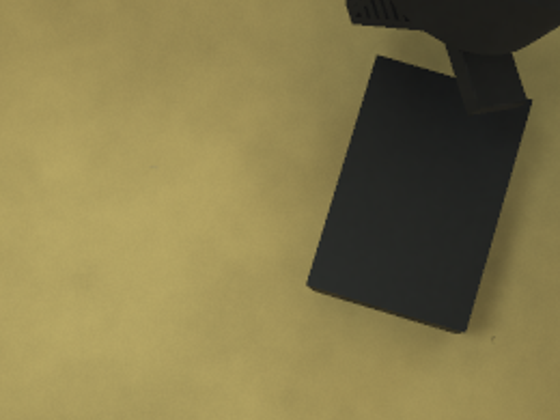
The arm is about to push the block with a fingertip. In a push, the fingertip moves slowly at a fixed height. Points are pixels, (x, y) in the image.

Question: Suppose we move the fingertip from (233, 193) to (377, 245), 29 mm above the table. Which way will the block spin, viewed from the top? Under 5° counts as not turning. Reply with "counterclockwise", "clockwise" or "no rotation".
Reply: counterclockwise
